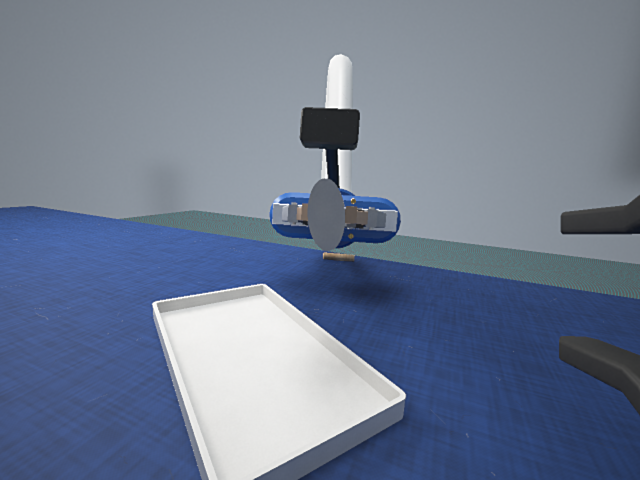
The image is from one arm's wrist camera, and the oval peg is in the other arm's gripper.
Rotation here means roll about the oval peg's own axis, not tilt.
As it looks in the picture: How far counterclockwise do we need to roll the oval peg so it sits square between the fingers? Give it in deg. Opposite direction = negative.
-6
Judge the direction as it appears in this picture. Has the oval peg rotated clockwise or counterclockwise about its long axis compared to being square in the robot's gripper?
counterclockwise
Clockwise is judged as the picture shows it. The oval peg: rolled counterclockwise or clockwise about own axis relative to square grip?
counterclockwise
